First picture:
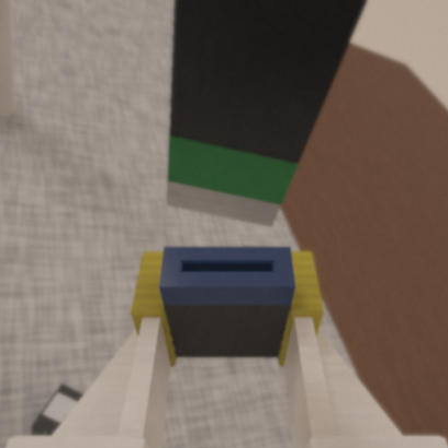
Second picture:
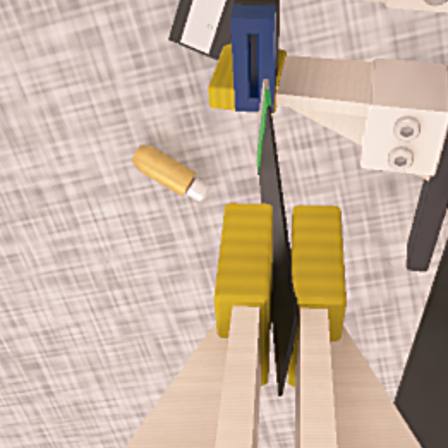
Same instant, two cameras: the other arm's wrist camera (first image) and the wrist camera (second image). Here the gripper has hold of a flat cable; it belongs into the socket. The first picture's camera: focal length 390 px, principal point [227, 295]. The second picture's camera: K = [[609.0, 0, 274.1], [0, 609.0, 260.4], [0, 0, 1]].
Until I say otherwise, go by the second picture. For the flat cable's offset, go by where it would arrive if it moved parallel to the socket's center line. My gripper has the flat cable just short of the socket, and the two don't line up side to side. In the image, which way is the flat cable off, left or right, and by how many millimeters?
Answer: Right, 2.5 mm
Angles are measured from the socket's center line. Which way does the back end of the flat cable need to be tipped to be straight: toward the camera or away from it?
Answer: The back end needs to be tipped away from the camera.
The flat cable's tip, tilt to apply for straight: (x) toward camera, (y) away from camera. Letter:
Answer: x
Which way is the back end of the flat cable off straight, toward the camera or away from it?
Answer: Toward the camera, by 10.0°.
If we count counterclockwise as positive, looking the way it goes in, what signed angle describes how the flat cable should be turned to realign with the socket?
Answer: 6.8°
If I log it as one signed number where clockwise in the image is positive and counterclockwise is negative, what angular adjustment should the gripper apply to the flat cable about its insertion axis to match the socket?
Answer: -6.8°
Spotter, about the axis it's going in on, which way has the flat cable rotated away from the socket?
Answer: Clockwise
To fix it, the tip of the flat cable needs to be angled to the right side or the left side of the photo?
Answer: It needs to be angled to the right side.
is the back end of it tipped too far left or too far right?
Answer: right
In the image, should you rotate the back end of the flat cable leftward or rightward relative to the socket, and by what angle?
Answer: Leftward, 5.6°
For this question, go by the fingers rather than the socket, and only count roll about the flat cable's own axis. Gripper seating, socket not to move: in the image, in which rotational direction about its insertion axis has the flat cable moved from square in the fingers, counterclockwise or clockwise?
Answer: Clockwise
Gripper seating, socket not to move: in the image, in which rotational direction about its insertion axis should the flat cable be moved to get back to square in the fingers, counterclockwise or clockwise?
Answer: Counterclockwise
